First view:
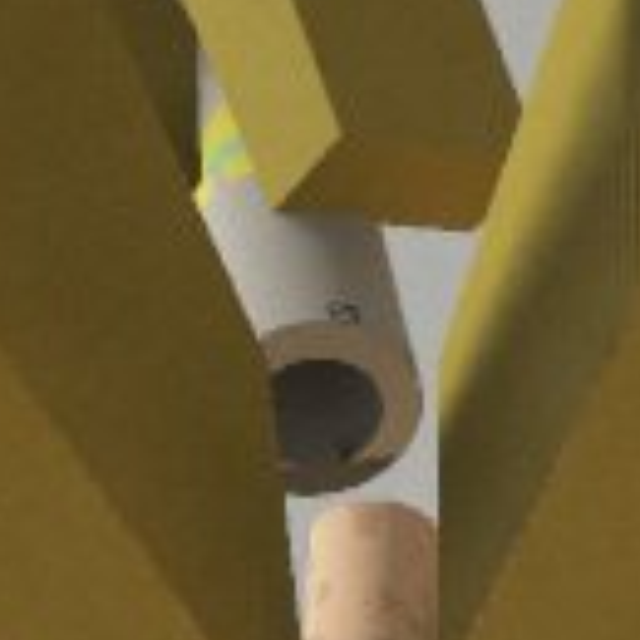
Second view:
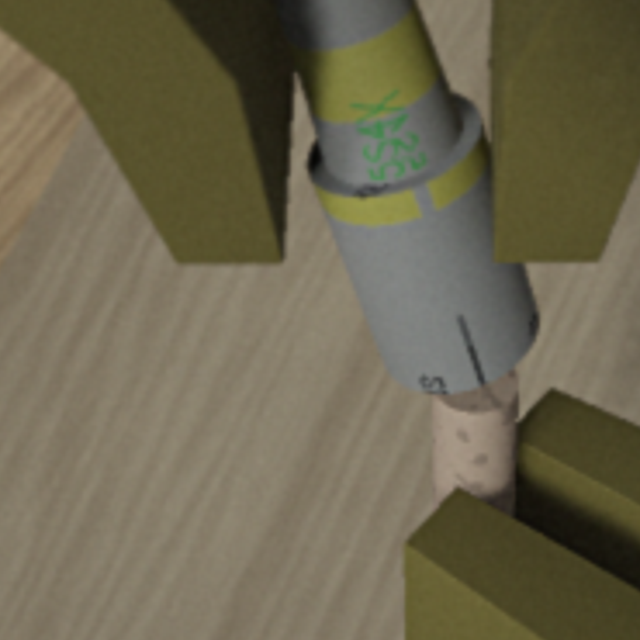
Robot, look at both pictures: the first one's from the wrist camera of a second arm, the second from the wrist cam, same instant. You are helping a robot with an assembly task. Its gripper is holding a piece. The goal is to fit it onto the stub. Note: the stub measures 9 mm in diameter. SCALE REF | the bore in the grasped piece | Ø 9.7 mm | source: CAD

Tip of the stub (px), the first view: [375, 539]
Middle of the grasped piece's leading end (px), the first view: [316, 414]
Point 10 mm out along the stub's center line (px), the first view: [377, 427]
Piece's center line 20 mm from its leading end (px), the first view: [286, 257]
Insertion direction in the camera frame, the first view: [0.00, 0.86, -0.51]
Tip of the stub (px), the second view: [475, 381]
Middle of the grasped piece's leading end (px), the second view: [460, 335]
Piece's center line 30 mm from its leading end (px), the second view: [371, 76]
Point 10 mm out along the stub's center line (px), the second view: [476, 306]
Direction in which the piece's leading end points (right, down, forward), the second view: [0.24, 0.80, 0.55]
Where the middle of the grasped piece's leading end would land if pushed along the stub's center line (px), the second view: [460, 411]
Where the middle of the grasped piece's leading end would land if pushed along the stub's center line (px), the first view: [311, 528]
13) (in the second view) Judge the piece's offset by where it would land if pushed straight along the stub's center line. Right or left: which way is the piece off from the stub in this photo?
It's off to the left.
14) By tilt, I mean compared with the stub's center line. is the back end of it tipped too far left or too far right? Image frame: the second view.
left
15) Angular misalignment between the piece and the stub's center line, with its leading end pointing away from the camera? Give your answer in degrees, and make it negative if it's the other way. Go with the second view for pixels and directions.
1.1
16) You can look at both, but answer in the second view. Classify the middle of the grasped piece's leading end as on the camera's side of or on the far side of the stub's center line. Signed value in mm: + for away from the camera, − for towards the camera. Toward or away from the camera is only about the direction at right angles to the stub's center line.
-4
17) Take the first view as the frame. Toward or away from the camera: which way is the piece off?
Toward the camera
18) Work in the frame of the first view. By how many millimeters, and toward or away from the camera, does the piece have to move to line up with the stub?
1 mm away from the camera.
